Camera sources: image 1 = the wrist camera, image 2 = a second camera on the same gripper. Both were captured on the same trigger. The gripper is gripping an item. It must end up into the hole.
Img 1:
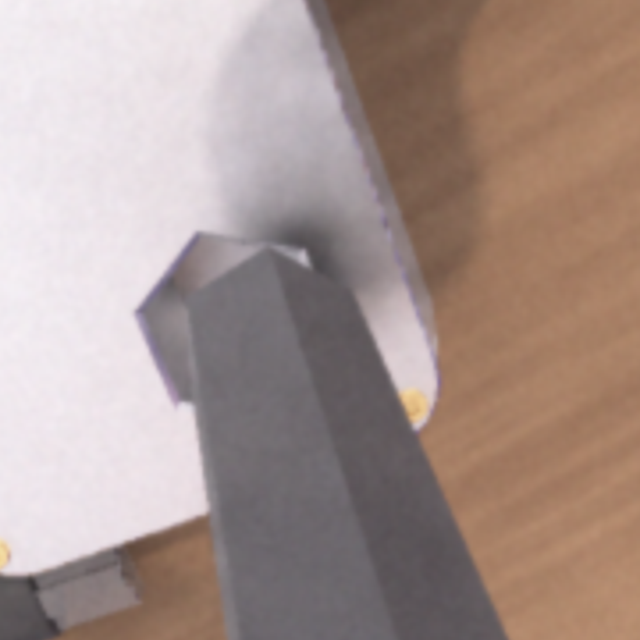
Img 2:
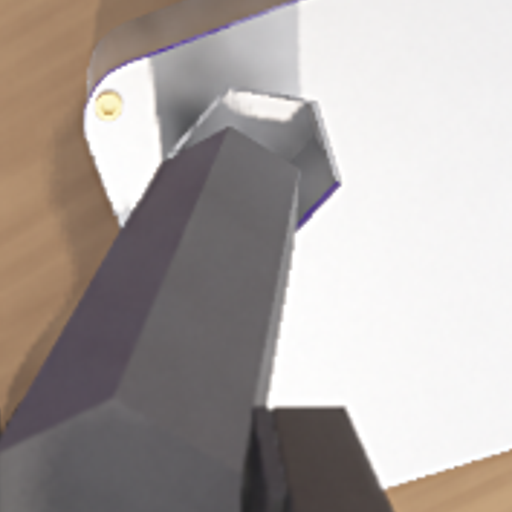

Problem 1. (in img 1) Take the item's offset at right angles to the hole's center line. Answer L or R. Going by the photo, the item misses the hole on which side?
R
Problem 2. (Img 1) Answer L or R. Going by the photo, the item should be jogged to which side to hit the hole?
L
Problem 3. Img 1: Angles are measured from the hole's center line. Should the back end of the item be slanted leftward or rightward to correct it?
It should be slanted leftward.
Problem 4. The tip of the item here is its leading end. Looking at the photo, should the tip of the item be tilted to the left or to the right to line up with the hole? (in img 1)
To the right.
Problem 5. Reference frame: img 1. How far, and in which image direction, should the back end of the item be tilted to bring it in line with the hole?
9° to the left
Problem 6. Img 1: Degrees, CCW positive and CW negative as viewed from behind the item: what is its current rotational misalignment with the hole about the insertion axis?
-20°
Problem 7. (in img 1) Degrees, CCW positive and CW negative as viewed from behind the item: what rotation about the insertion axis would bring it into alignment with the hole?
20°
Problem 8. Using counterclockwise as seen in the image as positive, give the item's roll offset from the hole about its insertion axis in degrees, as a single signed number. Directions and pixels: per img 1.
-20
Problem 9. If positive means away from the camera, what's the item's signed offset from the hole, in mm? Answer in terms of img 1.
-3.7 mm
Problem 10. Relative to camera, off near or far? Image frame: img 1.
Near
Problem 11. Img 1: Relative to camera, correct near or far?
Far
